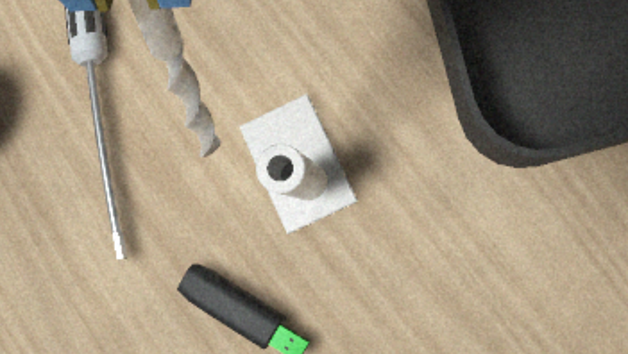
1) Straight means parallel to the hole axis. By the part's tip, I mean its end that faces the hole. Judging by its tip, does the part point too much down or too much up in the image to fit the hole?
down

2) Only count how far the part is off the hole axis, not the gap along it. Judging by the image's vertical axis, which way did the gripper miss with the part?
Up

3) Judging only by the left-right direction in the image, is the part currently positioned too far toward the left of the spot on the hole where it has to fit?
Yes

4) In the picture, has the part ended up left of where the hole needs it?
Yes

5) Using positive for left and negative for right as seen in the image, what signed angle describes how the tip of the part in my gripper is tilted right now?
4.7°
